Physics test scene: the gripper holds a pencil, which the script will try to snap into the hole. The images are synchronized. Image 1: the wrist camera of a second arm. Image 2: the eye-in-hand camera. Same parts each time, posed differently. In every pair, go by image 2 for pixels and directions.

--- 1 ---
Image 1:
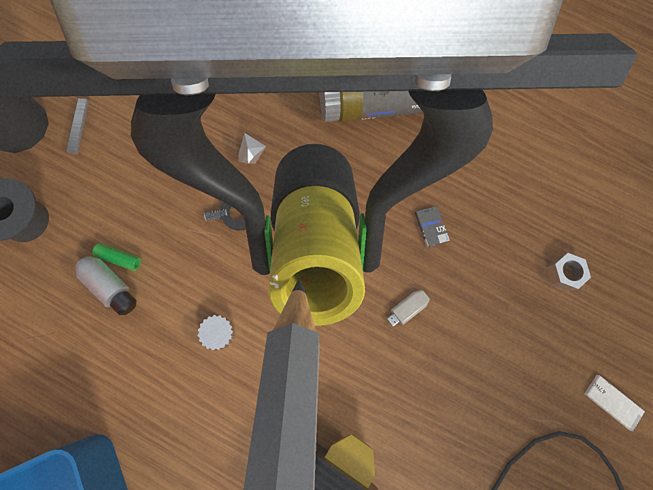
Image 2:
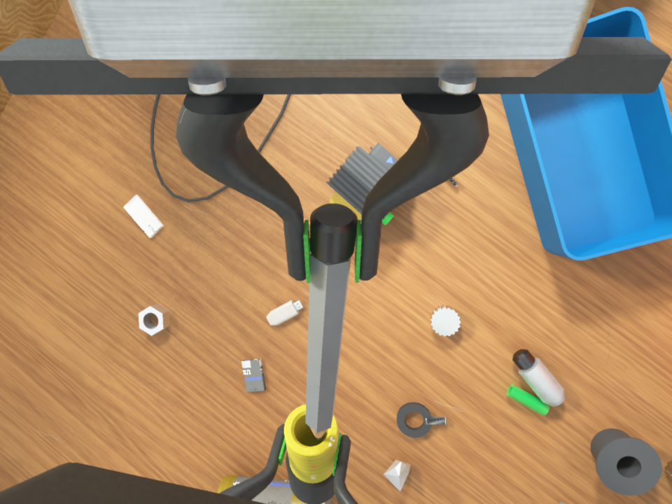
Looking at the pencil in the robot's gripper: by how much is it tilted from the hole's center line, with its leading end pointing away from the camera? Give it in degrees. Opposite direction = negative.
-1
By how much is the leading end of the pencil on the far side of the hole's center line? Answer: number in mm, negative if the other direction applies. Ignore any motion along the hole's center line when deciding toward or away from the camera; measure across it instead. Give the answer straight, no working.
-4
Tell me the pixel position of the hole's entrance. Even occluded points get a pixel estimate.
x=311, y=428
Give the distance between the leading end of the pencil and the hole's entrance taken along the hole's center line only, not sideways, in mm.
0

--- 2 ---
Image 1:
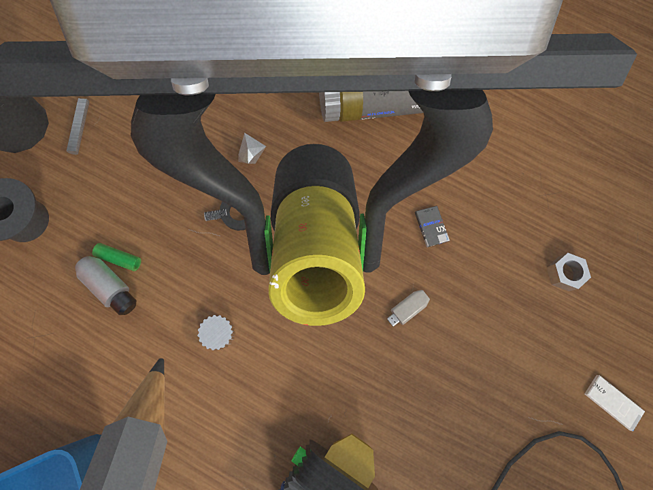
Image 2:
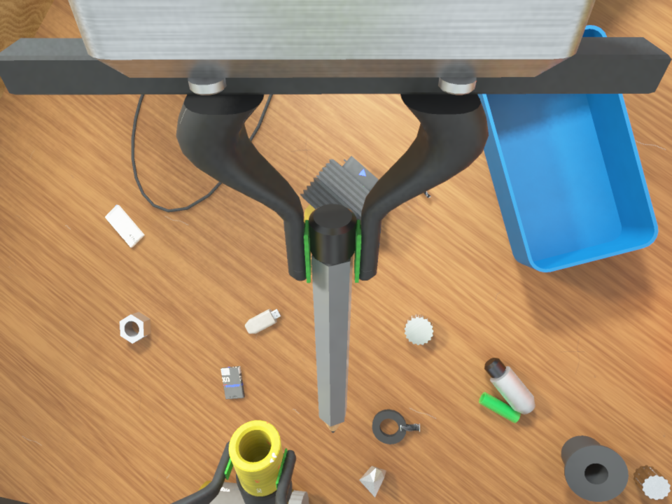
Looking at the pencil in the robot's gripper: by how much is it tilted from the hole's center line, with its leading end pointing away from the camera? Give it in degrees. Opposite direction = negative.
0
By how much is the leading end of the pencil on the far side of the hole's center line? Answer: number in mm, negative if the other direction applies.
-7
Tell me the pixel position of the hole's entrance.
x=254, y=444
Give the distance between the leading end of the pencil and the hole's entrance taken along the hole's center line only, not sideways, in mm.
12

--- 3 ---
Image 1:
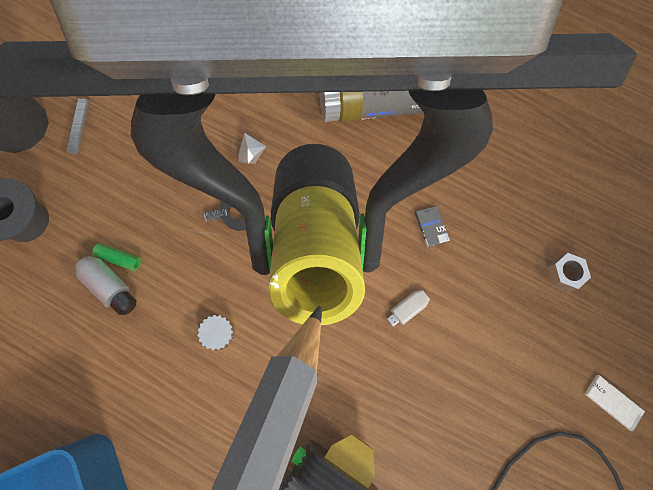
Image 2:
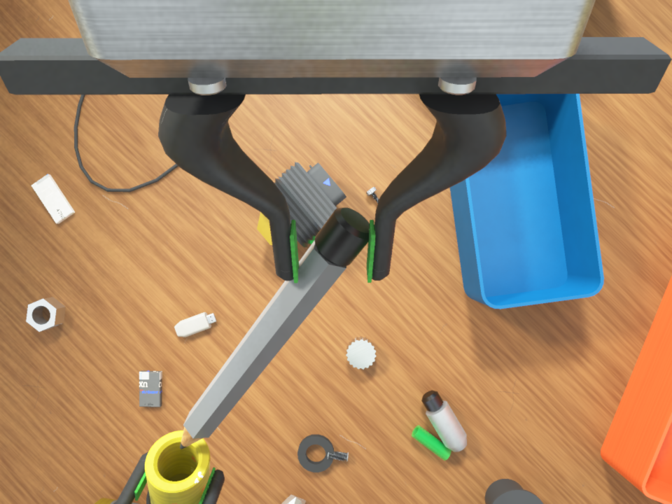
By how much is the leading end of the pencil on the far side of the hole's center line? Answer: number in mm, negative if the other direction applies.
4
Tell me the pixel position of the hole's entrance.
x=178, y=459
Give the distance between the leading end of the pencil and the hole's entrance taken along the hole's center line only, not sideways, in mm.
0

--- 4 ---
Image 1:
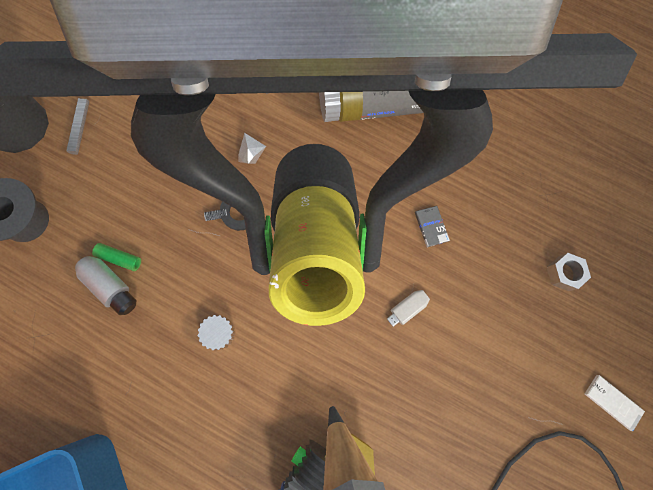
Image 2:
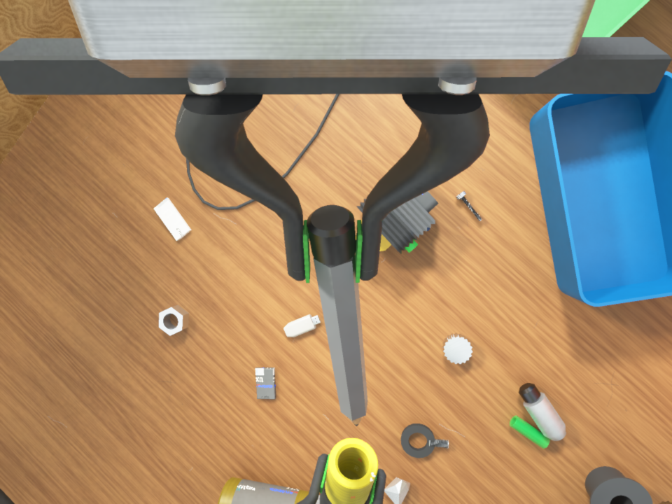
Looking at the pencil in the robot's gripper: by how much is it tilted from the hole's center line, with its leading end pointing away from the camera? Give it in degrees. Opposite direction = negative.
4
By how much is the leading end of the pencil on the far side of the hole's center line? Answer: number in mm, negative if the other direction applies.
4
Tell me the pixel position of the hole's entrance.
x=353, y=462
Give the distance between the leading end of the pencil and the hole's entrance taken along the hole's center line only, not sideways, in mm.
24

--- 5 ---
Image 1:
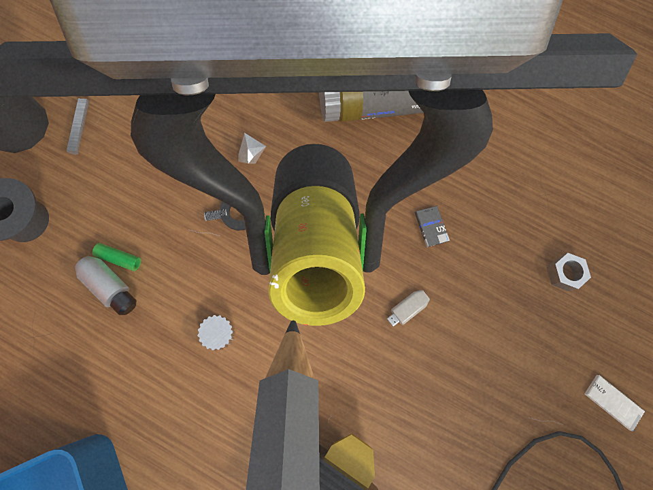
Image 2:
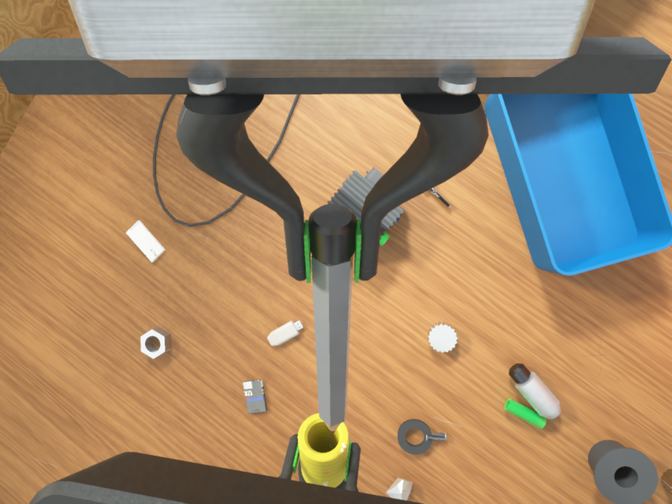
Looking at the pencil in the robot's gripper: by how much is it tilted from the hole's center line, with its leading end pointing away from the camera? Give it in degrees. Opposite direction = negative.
3
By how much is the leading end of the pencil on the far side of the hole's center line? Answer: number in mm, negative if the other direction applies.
-4
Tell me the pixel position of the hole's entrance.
x=323, y=435
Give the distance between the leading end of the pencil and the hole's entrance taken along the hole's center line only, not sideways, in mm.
11

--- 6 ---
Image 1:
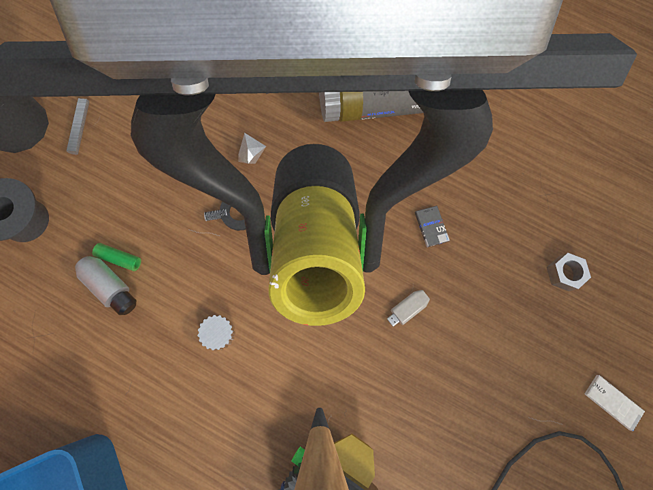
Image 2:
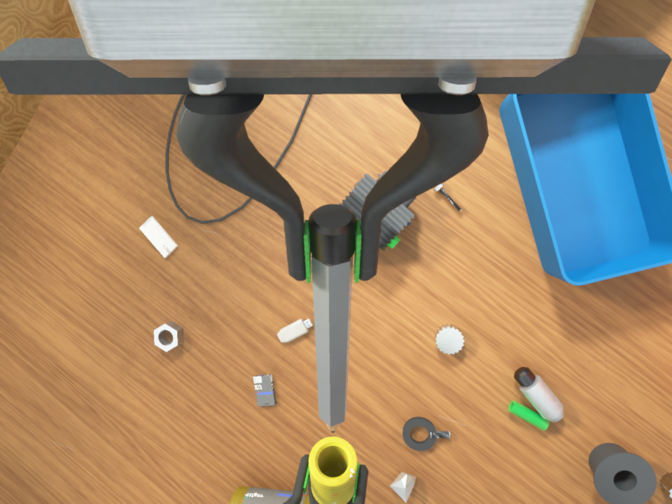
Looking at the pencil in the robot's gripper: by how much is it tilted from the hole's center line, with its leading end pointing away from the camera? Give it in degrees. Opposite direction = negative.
0
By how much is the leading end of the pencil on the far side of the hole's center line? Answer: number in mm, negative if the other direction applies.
0
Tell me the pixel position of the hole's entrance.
x=333, y=460
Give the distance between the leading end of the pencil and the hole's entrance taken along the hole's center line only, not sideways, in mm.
27
